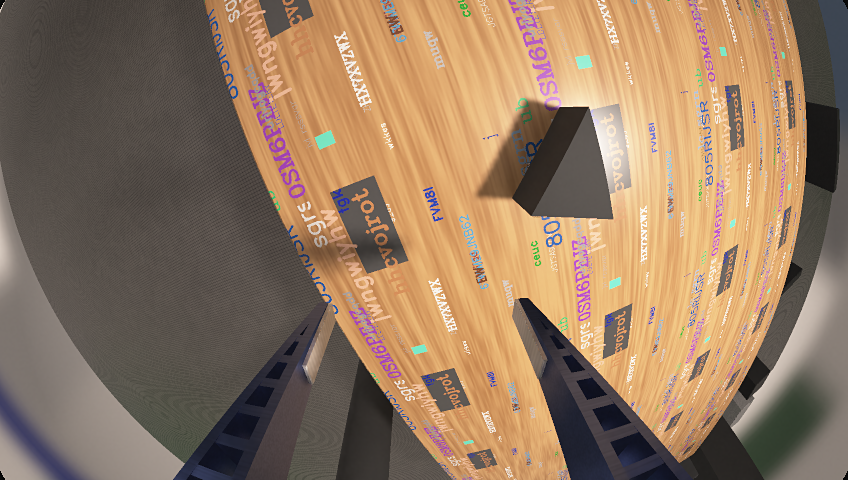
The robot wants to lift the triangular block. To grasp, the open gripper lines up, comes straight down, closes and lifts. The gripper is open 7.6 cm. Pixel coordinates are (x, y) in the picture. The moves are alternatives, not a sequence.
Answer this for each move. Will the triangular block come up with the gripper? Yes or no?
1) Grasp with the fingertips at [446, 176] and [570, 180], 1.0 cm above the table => No
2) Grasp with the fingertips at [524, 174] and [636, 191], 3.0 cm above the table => Yes
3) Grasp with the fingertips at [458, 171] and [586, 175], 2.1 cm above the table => No
